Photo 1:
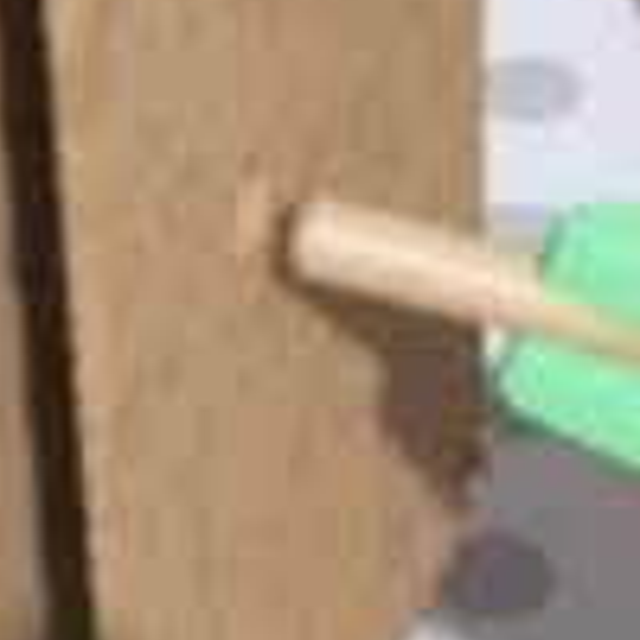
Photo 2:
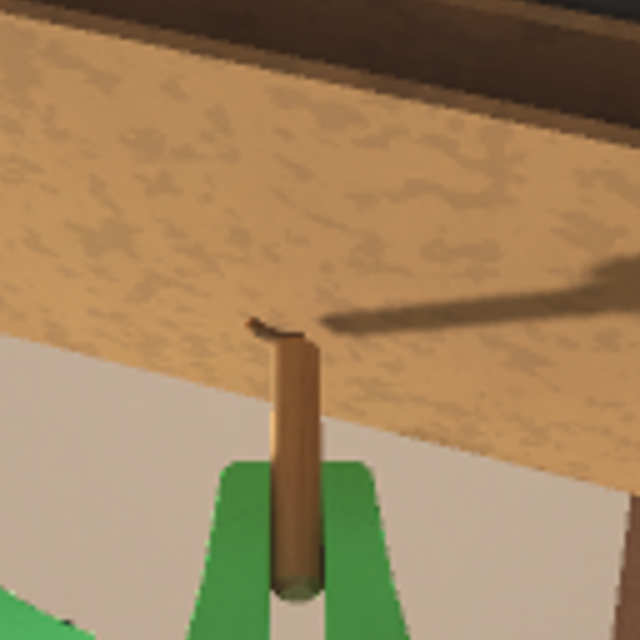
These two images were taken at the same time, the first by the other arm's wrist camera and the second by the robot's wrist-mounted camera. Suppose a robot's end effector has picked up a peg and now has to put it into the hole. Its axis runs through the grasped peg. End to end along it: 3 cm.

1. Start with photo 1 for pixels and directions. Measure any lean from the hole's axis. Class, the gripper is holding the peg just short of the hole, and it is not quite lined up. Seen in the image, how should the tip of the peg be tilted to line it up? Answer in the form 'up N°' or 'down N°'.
down 4°

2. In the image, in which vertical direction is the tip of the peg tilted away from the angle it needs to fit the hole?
Up

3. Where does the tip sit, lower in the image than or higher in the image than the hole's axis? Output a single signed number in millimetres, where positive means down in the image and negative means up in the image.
0.4

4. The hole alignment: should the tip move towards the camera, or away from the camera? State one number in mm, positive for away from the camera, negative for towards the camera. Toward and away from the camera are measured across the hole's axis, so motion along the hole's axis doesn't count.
-3.8

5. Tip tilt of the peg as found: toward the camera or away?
As found, the tip is tilted 20° toward the camera.

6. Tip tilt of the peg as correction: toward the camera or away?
As correction, the tip should be tilted 20° away from the camera.

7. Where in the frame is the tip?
(291, 230)

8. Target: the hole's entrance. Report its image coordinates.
(245, 214)

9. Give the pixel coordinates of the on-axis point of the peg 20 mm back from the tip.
(596, 311)

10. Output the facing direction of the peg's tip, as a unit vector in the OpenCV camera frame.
[-0.97, -0.26, -0.01]

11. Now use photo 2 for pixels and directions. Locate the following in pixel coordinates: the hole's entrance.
(277, 332)

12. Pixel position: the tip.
(295, 346)

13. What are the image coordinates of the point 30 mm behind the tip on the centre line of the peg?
(297, 594)

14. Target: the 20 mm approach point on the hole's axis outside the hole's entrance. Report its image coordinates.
(226, 493)

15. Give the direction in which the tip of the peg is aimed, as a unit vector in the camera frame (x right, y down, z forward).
[0.00, -0.80, 0.60]

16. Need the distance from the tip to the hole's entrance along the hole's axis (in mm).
2.1 mm

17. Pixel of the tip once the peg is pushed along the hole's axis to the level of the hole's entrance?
(300, 329)

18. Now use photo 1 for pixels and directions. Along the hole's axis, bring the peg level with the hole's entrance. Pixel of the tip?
(259, 224)

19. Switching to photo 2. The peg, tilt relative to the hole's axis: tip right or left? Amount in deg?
Left, 14°

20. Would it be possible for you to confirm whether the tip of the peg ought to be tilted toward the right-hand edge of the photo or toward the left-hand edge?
It ought to be tilted toward the right-hand edge.

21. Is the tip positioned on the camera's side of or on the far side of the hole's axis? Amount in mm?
Camera's side, 2.9 mm
